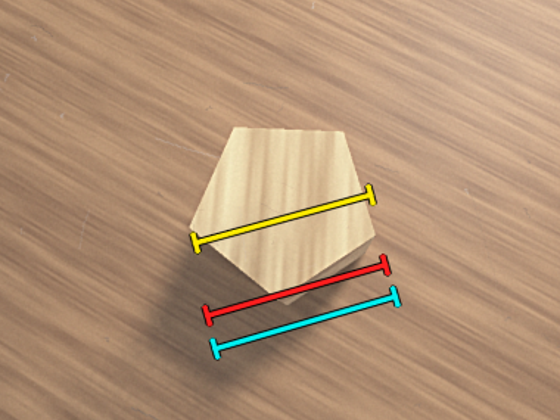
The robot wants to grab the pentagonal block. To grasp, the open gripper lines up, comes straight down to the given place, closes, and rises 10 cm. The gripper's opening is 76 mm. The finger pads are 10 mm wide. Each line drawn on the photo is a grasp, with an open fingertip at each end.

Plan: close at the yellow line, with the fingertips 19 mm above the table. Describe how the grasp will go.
It's held firmly, and lifts cleanly.
